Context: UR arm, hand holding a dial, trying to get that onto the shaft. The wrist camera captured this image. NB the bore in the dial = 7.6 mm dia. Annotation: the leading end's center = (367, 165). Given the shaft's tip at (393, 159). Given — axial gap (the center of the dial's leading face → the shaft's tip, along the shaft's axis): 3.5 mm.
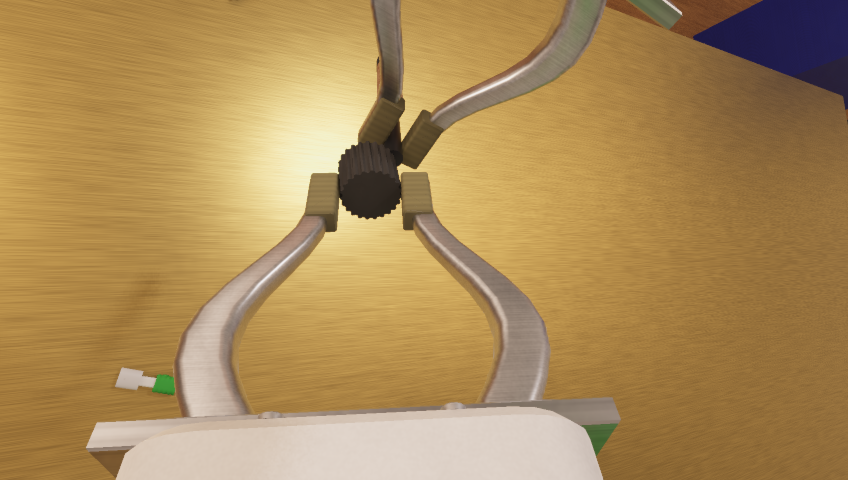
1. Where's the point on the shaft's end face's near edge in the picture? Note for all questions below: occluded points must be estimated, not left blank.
(393, 150)

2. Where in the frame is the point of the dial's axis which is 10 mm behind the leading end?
(369, 182)

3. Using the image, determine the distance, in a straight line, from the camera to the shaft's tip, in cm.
18.4 cm

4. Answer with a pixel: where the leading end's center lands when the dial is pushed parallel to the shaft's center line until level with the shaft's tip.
(367, 161)

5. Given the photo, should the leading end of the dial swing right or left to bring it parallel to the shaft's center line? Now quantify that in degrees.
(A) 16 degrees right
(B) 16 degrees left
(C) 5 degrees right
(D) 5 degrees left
C

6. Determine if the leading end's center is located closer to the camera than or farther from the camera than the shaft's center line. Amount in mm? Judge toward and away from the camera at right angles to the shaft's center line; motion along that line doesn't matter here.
1.0 mm farther

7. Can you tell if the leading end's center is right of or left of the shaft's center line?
left

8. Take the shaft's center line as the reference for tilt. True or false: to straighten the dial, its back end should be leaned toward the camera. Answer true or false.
true
